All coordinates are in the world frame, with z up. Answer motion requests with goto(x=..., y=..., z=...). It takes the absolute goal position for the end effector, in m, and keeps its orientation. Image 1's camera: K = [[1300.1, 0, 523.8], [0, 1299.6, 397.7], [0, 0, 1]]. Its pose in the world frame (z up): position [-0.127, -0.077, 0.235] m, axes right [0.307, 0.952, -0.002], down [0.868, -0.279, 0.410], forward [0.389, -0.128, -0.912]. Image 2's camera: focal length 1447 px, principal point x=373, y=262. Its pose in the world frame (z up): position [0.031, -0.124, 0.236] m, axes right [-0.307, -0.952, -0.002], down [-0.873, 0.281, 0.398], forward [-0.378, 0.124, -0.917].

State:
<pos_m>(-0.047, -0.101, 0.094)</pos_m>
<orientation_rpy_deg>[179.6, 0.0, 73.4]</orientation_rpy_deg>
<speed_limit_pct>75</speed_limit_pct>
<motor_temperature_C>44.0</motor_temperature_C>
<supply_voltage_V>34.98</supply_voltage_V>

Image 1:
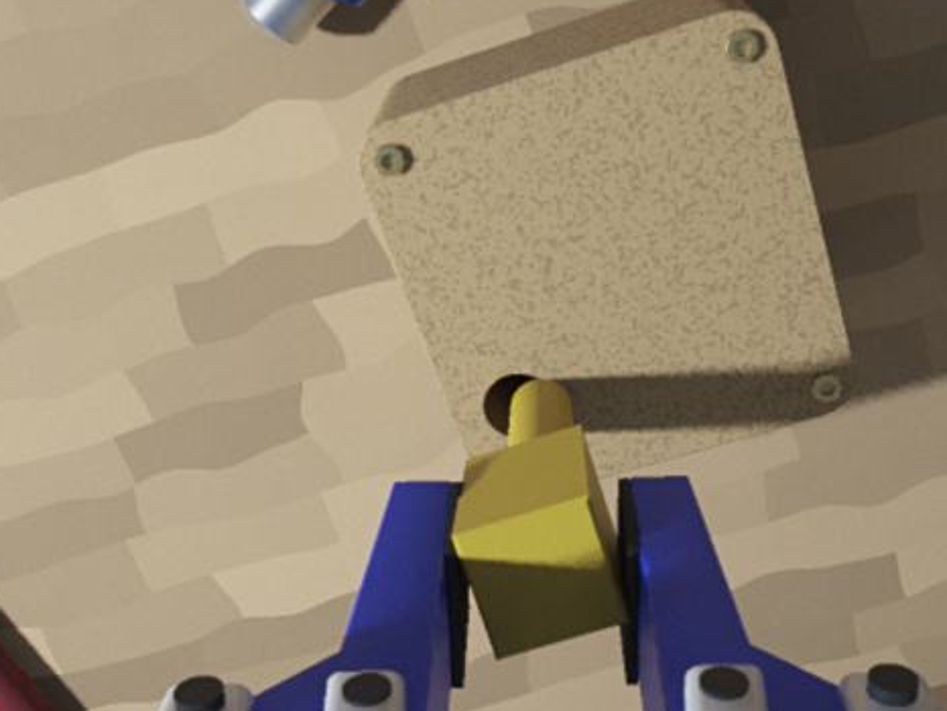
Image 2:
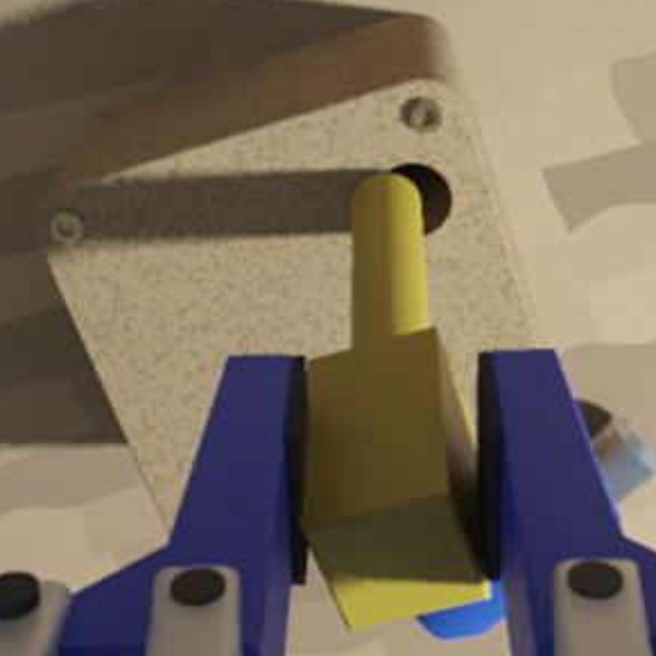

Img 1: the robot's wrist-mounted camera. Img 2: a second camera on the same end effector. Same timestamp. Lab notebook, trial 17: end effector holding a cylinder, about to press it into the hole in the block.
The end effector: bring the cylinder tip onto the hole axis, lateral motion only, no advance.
goto(x=-0.048, y=-0.105, z=0.094)
